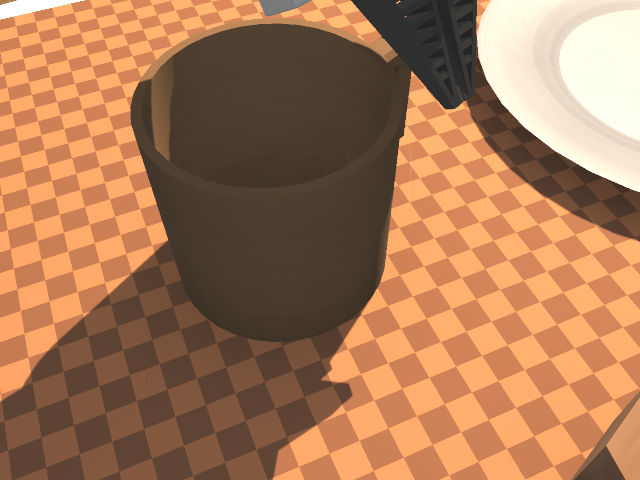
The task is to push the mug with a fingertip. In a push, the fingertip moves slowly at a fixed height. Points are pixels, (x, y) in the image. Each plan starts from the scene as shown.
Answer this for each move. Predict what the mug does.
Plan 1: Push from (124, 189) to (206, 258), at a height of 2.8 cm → It slides, and turns counterclockwise by about 15° (seen from above).
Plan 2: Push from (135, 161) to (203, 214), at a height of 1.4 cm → It slides, and turns counterclockwise by about 5° (seen from above).
